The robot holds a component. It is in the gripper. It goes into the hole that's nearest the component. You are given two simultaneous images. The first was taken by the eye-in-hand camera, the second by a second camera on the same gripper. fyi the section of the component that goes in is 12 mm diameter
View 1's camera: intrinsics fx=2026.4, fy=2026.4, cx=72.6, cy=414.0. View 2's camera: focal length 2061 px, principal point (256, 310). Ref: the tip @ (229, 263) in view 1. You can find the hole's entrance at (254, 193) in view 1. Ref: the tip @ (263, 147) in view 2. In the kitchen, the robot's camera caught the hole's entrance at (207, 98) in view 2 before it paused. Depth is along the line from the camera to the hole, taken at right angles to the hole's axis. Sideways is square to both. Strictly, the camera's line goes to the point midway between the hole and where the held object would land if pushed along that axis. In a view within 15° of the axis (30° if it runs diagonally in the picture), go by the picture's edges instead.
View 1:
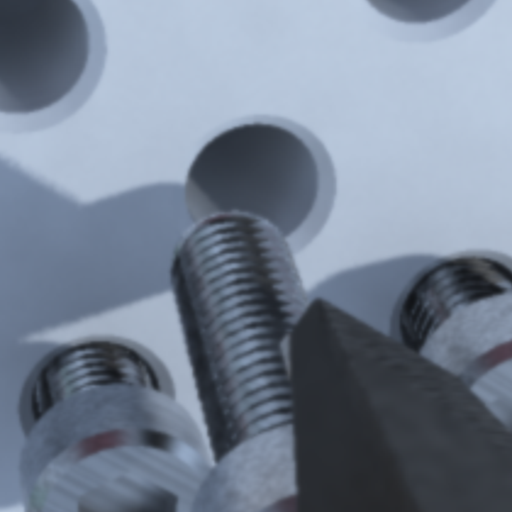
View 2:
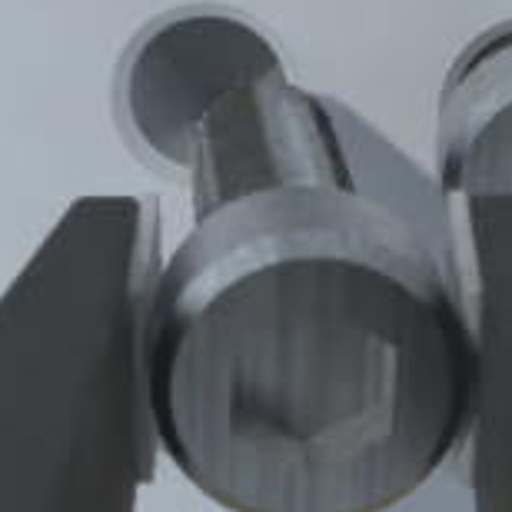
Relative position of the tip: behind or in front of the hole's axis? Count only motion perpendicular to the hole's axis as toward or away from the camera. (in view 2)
behind

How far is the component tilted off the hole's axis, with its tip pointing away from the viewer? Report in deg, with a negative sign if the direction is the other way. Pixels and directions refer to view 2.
1

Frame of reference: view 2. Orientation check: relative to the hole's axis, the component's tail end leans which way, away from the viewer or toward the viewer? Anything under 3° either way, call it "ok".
ok

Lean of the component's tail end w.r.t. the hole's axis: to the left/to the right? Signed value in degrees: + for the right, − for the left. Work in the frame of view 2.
4

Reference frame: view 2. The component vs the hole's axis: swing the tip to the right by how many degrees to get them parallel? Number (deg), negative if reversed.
4
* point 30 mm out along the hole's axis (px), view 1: (320, 330)
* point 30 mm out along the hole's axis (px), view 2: (188, 207)
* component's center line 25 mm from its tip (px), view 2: (282, 245)
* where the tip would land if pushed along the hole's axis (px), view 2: (265, 118)
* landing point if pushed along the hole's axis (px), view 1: (213, 225)

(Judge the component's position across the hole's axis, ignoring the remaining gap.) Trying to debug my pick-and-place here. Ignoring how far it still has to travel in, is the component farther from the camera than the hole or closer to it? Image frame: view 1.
Farther
